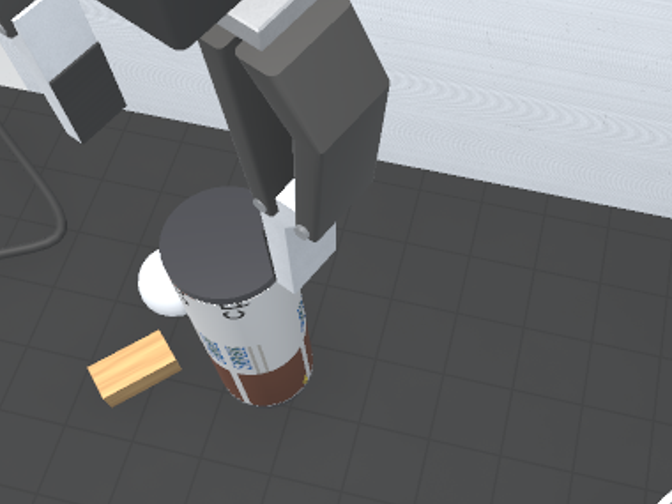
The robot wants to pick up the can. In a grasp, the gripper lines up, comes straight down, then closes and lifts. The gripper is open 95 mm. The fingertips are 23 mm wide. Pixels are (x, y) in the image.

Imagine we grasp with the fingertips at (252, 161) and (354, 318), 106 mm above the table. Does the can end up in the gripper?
No
